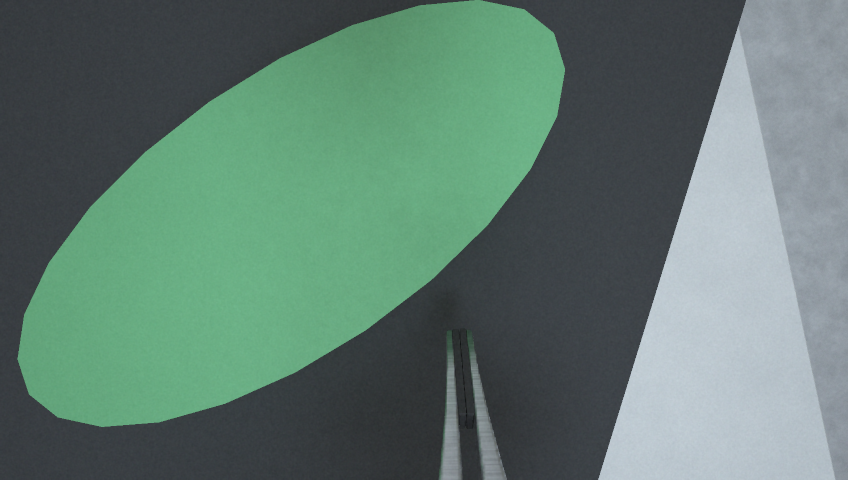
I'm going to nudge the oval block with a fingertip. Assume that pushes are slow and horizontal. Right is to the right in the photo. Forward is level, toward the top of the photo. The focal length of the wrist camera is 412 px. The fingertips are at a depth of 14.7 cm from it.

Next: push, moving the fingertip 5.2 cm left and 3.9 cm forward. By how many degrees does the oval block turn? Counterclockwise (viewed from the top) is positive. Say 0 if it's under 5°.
0
